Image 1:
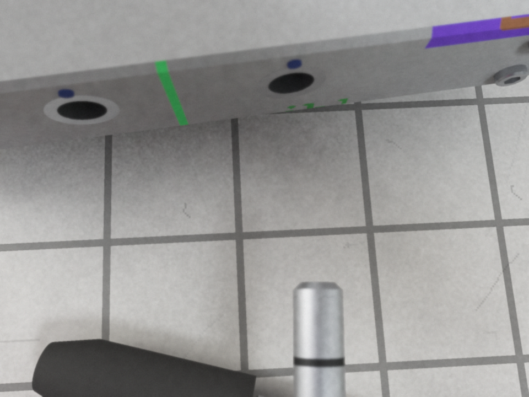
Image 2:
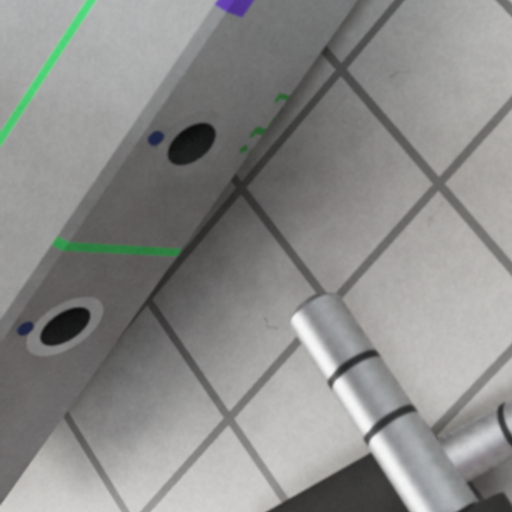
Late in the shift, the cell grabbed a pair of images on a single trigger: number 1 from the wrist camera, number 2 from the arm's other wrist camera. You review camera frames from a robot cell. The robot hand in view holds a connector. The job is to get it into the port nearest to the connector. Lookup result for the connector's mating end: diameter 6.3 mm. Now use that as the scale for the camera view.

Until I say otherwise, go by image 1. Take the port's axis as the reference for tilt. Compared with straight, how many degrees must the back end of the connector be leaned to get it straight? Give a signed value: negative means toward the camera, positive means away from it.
+1.6°
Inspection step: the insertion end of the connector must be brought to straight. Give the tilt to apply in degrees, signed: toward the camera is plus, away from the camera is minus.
1.6°
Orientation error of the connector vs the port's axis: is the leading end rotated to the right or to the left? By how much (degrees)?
right, 8.6°
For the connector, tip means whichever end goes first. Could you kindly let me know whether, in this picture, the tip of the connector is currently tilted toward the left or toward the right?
The tip is tilted toward the right.
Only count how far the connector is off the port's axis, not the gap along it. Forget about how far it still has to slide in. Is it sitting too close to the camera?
Yes
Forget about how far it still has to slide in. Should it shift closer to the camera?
No
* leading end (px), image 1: (317, 282)
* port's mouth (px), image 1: (291, 83)
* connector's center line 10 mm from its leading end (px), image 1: (318, 364)
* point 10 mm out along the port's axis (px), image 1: (302, 148)
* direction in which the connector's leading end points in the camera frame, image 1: [0.01, -0.98, 0.22]
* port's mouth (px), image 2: (191, 144)
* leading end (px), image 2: (311, 305)
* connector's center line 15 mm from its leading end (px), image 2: (381, 411)
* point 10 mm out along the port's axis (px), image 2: (238, 193)
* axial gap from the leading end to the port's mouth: 29 mm
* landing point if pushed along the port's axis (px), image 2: (169, 149)
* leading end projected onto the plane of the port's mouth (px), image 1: (283, 75)
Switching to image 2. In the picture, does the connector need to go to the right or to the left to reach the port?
It needs to go to the right.
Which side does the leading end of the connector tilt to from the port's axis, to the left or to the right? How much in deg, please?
right, 8.1°
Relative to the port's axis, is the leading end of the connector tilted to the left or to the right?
right
